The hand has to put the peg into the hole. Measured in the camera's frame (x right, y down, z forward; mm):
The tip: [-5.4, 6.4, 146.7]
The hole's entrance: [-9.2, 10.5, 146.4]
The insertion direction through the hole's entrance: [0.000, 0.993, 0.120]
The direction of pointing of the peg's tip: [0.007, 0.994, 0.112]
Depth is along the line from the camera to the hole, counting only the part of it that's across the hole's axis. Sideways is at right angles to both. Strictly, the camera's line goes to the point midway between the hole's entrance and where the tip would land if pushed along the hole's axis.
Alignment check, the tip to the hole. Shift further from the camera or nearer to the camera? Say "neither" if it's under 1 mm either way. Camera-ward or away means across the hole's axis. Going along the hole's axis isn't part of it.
neither

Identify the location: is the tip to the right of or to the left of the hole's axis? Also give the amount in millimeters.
4 mm right

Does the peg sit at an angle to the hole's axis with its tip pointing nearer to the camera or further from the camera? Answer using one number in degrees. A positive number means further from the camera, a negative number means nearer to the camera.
-0.5

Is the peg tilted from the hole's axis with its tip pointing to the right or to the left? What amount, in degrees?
0.4 deg right
